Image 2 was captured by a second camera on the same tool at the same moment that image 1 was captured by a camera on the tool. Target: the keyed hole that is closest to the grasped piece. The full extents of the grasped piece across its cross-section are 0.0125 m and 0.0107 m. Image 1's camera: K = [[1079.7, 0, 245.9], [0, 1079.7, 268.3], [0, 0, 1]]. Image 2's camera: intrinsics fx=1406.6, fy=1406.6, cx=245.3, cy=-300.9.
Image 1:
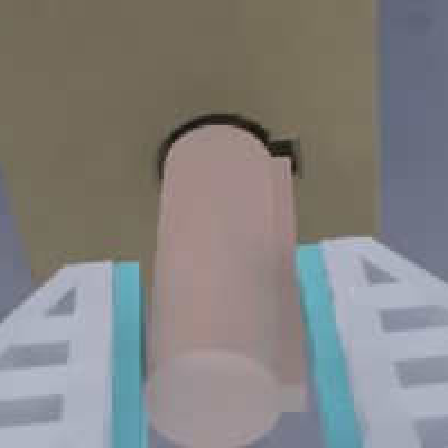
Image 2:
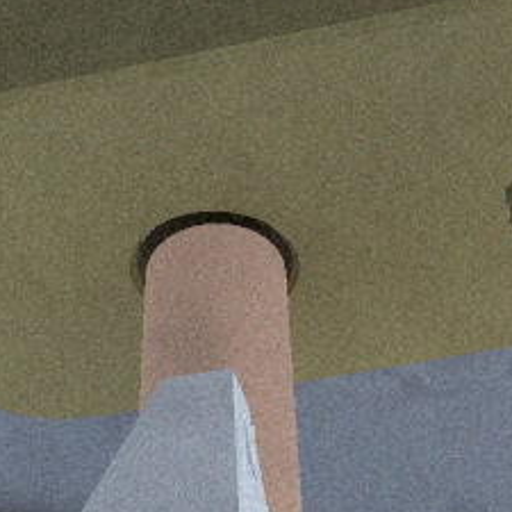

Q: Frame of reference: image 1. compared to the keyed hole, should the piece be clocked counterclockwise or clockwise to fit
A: counterclockwise
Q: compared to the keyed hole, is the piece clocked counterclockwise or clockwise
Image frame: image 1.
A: clockwise
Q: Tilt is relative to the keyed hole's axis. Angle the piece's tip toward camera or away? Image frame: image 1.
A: toward
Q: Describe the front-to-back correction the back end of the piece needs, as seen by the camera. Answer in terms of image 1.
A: Leaning away from the camera
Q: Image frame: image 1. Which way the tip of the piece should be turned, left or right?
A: It should be turned to the left.
